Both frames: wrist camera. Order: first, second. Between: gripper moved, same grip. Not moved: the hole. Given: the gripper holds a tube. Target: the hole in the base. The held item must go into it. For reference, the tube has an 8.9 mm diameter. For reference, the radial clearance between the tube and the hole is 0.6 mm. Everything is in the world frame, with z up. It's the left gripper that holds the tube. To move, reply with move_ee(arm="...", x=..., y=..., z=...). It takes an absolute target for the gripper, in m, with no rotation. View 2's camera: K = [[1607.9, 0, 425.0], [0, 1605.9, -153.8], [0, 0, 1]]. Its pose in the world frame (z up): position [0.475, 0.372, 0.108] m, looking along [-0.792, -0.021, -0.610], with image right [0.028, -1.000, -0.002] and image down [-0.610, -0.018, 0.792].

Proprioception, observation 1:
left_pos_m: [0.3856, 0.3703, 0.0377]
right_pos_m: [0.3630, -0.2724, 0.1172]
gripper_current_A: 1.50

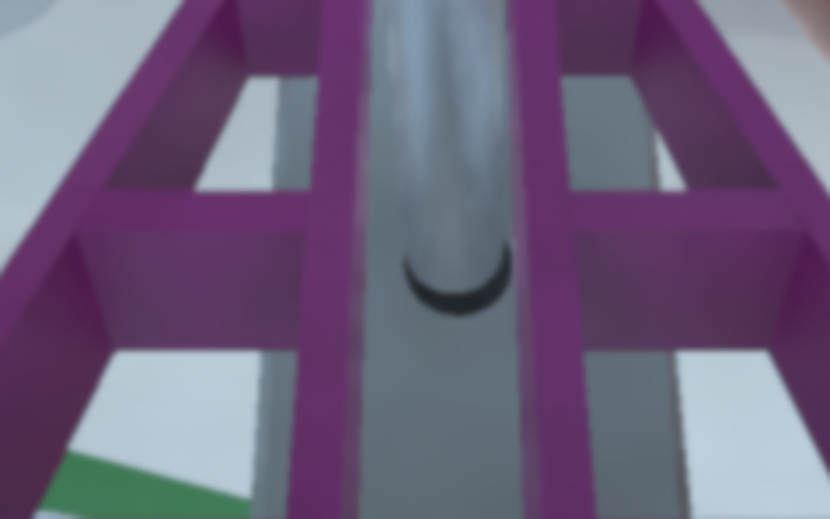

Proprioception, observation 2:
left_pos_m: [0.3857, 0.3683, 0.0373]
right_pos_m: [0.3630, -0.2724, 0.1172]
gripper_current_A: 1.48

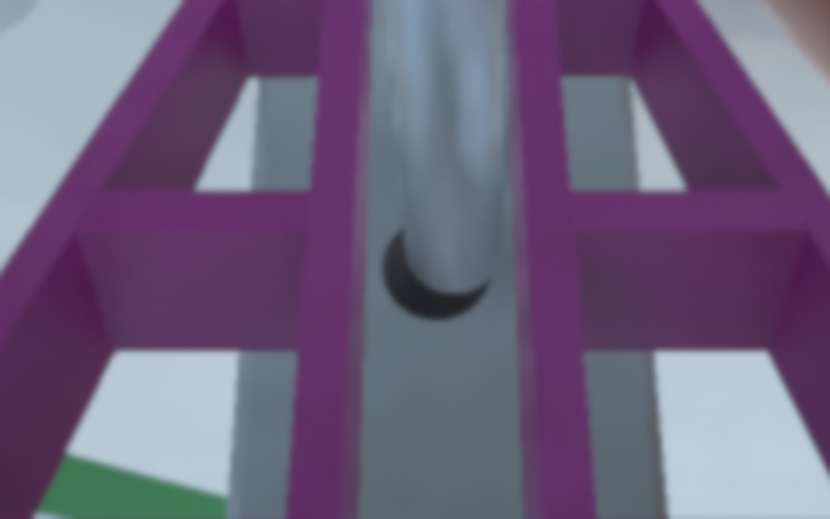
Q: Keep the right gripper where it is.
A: move_ee(arm="right", x=0.3630, y=-0.2724, z=0.1172)
